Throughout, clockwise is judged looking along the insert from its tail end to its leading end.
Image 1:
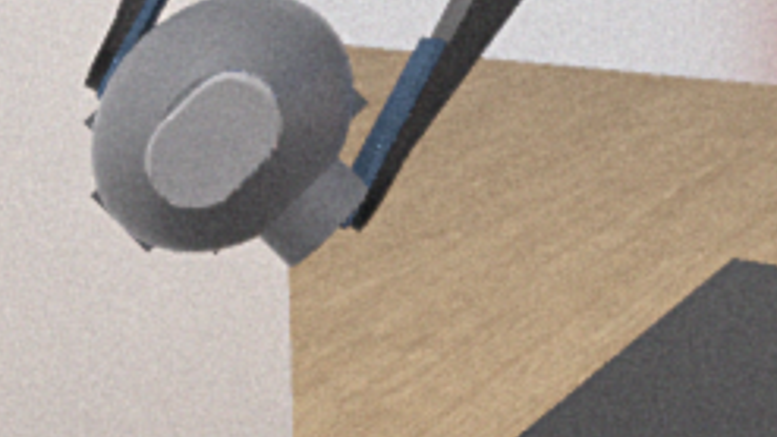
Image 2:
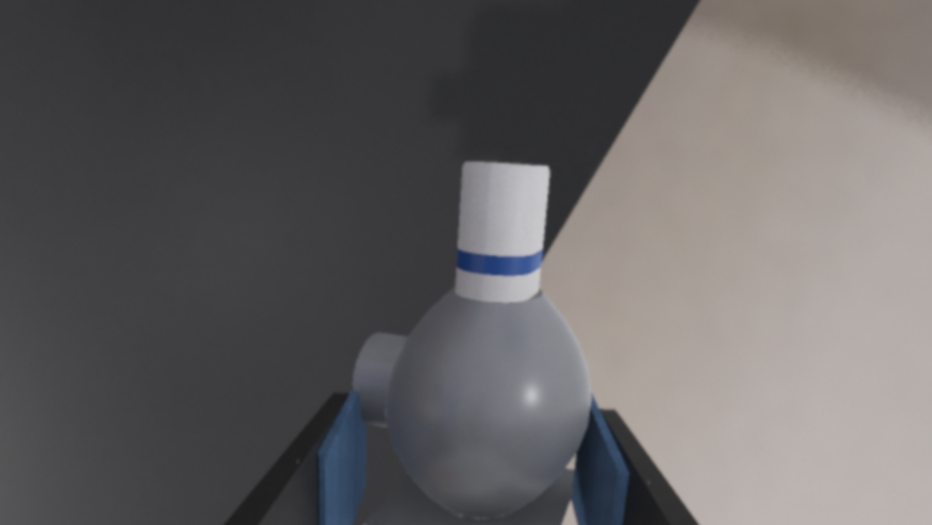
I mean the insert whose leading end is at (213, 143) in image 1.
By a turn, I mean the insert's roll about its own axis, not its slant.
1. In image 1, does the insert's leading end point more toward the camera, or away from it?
Toward
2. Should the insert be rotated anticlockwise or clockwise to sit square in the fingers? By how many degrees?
Clockwise, 17°
